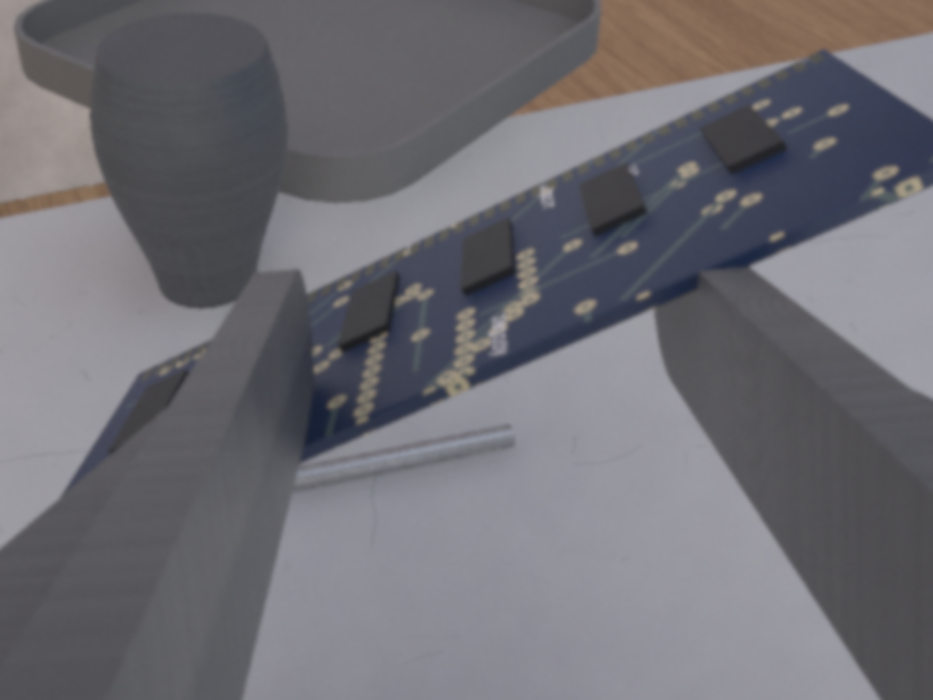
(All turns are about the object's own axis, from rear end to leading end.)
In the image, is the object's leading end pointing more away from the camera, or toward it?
Away

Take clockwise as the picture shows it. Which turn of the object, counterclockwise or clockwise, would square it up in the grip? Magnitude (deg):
Clockwise, 23 degrees

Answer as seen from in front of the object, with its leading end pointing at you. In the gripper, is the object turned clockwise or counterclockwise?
Clockwise

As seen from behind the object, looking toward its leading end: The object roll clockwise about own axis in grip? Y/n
No

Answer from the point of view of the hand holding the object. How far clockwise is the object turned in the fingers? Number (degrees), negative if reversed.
-23
